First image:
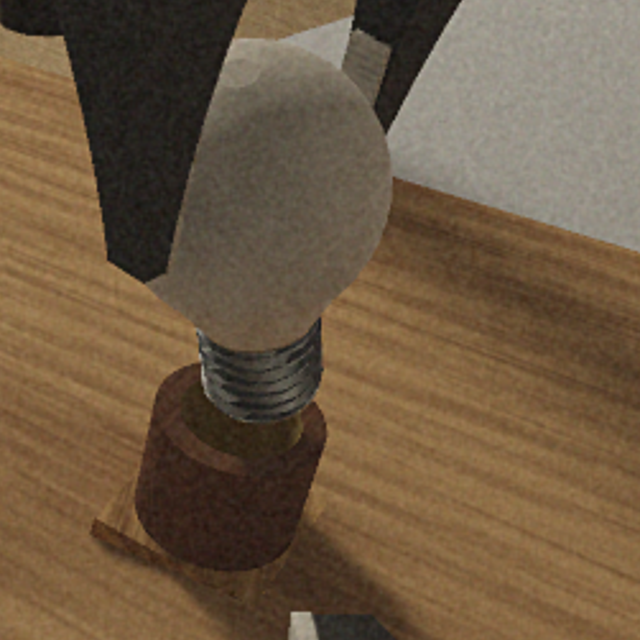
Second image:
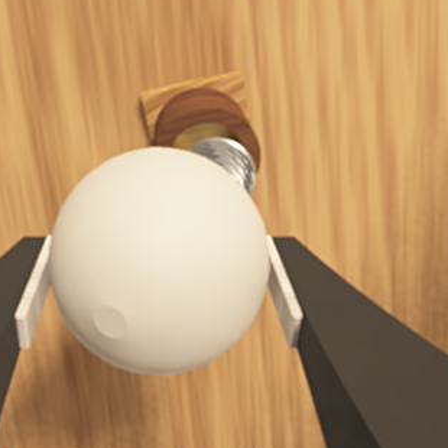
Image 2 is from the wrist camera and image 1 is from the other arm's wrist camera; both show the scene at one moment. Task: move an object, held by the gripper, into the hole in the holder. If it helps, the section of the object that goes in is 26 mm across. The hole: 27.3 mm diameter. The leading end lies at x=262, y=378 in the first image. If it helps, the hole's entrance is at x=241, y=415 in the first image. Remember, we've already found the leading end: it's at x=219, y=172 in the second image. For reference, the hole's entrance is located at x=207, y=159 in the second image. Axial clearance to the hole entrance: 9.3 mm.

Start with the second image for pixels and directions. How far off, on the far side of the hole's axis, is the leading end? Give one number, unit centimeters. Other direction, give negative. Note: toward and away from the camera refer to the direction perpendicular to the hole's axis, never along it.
0.17

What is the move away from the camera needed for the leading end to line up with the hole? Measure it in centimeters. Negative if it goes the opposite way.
-0.17

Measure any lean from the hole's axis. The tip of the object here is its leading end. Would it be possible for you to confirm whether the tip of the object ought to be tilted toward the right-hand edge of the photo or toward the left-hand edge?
It ought to be tilted toward the left-hand edge.

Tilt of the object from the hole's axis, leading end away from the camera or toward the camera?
away

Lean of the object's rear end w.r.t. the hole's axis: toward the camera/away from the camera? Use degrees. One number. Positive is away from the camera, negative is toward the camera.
-9

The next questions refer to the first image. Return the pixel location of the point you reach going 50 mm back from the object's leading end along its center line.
x=249, y=212

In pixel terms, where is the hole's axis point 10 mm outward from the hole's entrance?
x=250, y=380

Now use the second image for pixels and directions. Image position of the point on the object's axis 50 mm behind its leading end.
x=168, y=242

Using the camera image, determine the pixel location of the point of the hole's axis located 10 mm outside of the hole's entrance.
x=210, y=170

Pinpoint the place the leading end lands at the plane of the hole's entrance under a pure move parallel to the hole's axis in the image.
x=216, y=161

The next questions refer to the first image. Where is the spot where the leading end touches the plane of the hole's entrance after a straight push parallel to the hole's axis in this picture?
x=253, y=411

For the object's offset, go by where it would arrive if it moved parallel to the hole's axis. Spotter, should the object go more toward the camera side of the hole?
Yes

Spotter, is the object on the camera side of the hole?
No
